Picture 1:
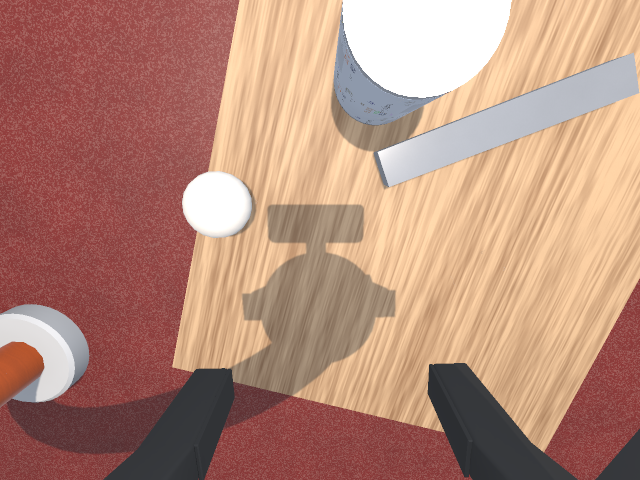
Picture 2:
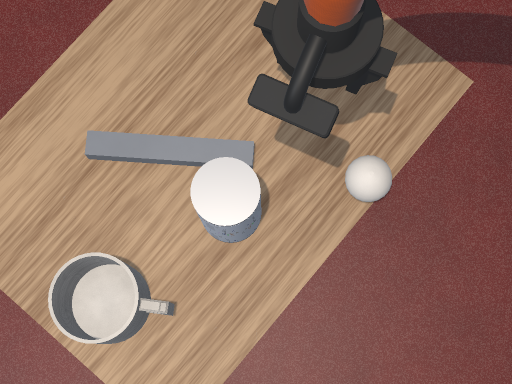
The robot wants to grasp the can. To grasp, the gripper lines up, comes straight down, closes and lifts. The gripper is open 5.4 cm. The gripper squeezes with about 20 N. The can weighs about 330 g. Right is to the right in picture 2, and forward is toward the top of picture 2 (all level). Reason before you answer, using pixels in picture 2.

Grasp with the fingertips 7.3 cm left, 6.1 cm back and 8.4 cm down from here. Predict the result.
Open fingertips: (212, 153) and (263, 174)
Their height above the table: 10.7 cm
Way in: clear.
The fingers overlap it by 1.5 cm from their tips.
They meet a corner or a slope.
That's too steep for friction to hold.
Answer: It slips out as the fingers close.
